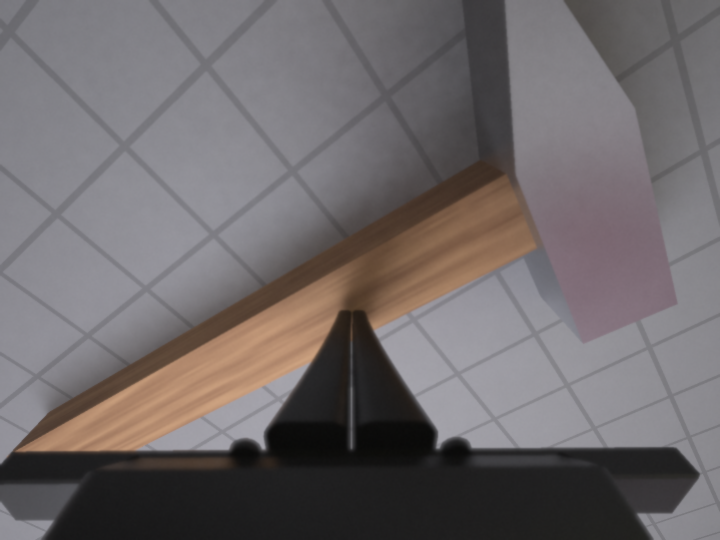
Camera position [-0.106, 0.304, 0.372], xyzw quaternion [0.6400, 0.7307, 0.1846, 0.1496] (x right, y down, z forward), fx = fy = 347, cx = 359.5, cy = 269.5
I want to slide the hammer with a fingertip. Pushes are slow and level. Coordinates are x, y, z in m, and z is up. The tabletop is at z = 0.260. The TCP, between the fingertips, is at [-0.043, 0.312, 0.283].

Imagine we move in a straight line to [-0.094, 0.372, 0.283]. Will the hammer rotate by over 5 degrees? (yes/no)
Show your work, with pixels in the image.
The push goes from [351, 320] to [607, 182].
In the image, it goes mostly right.
The center of mass is at [515, 214]. Projected to the push's height, it's at [529, 225].
The push's line passes through the center of mass.
Pushing right, through the center of mass, slides it with almost no turn.
Answer: no
